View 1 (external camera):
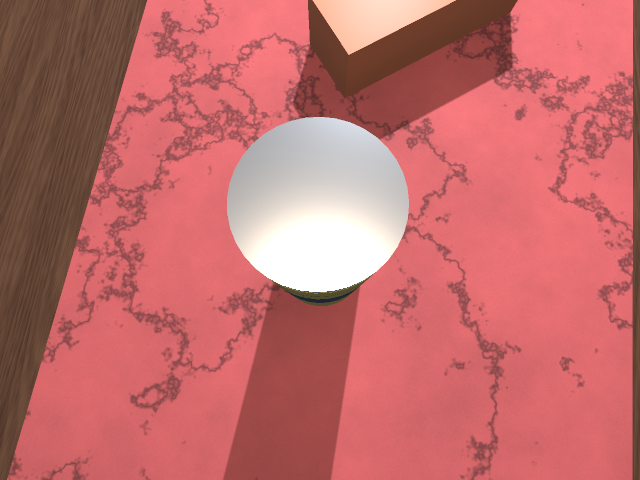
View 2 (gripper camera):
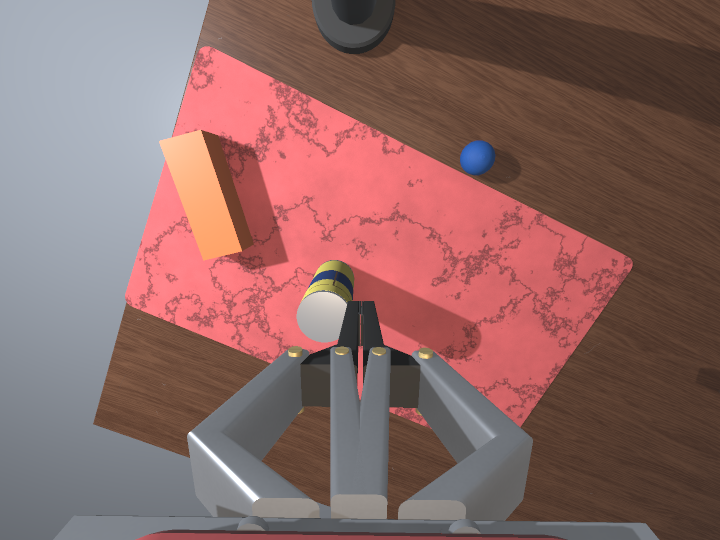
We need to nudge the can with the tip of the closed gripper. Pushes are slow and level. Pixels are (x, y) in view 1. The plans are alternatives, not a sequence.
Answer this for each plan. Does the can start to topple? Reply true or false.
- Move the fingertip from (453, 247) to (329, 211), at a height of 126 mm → true
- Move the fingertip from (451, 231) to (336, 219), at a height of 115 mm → true
